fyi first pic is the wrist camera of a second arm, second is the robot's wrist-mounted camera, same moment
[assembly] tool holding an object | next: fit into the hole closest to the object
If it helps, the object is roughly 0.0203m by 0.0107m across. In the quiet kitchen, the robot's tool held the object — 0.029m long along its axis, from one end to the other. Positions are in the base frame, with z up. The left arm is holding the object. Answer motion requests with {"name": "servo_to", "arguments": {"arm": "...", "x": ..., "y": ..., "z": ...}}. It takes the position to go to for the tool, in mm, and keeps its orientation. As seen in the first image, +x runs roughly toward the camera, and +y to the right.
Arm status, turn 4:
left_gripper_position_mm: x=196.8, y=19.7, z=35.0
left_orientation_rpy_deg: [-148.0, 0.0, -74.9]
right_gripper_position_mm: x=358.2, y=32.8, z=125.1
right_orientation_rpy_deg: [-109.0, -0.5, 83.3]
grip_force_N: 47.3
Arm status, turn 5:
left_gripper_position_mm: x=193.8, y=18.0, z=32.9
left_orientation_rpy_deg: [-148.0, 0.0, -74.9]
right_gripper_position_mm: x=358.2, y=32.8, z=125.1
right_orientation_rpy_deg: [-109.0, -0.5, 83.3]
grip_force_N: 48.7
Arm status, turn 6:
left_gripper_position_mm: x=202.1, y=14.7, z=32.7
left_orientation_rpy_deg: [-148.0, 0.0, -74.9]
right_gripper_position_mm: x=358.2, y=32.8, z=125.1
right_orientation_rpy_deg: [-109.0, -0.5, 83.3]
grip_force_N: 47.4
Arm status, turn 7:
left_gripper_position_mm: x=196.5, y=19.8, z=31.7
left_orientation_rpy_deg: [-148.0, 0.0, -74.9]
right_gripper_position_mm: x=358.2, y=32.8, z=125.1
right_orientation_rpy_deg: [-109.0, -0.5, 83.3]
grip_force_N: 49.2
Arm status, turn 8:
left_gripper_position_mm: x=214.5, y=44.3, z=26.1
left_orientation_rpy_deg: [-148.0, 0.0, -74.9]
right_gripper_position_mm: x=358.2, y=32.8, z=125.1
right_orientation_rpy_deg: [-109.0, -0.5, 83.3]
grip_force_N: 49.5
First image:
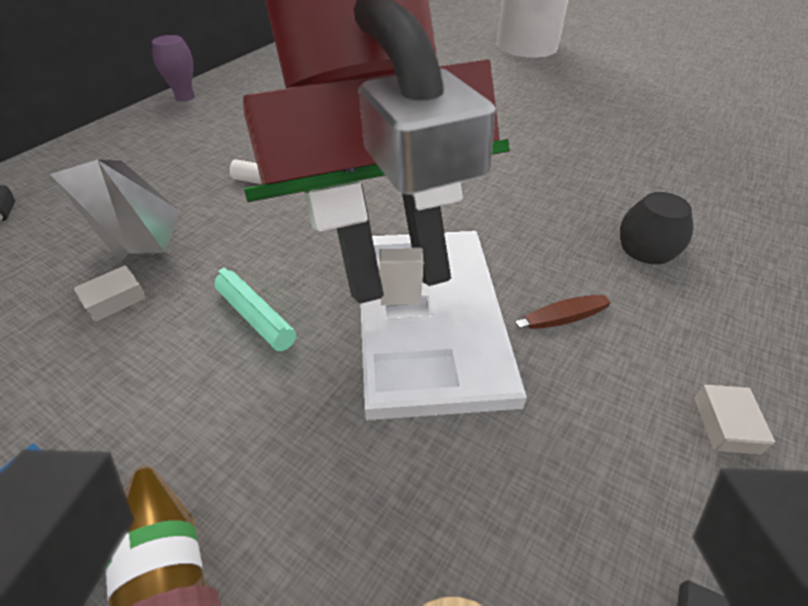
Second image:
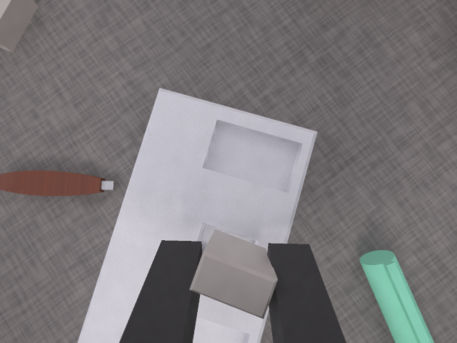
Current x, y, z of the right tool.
x=358.2, y=32.8, z=125.1
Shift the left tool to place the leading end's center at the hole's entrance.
{"name": "servo_to", "arguments": {"arm": "left", "x": 212.2, "y": 48.0, "z": 17.6}}
